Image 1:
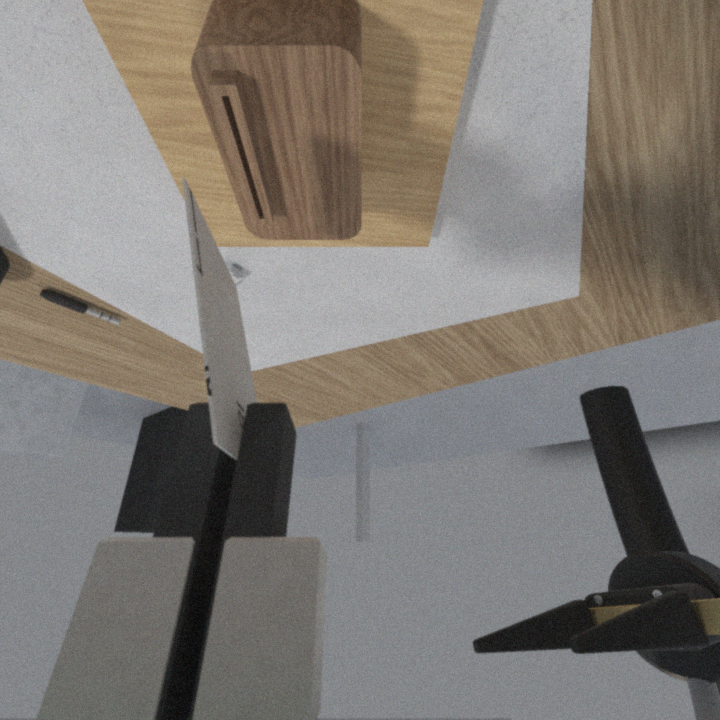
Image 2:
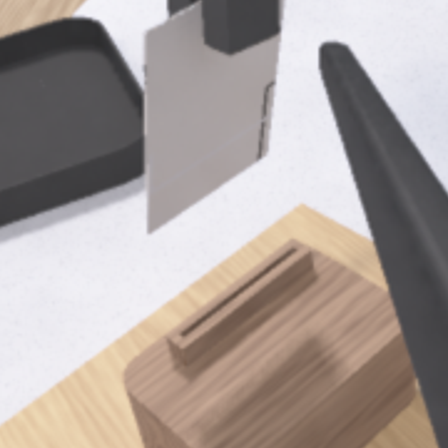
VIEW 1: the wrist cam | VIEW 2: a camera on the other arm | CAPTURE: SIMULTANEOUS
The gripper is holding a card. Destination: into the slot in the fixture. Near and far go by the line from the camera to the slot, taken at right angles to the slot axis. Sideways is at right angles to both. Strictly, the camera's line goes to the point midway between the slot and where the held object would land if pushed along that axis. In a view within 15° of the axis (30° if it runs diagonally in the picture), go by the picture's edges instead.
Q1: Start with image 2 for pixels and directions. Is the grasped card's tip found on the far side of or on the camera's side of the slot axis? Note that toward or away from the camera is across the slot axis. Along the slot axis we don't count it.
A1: far side
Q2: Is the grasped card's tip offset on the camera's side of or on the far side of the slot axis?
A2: far side
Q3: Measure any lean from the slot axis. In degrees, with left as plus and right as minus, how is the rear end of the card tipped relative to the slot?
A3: -10°
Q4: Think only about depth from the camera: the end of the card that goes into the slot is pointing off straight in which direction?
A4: Away from the camera
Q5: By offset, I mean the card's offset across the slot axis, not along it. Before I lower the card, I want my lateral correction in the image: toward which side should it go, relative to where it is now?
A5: The right.
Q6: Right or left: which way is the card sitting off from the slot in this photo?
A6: left
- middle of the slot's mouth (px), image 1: (246, 166)
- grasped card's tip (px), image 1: (213, 241)
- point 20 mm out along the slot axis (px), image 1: (239, 201)
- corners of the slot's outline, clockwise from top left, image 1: (221, 95), (228, 95), (264, 218), (259, 218)
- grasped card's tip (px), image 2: (209, 193)
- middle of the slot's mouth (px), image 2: (240, 290)
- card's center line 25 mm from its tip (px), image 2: (212, 142)
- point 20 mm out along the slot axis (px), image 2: (231, 248)
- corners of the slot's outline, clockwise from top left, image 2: (178, 334), (293, 246), (298, 250), (183, 338)
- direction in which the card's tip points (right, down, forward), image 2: [0.01, 0.71, 0.70]
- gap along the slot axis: 40.9 mm
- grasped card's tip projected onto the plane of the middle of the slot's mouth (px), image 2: (228, 281)
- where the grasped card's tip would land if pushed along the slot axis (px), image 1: (230, 166)
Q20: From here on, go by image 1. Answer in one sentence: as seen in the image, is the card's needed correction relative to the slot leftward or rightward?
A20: Its needed correction is rightward.
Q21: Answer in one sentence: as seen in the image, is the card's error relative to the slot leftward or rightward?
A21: Its error is leftward.
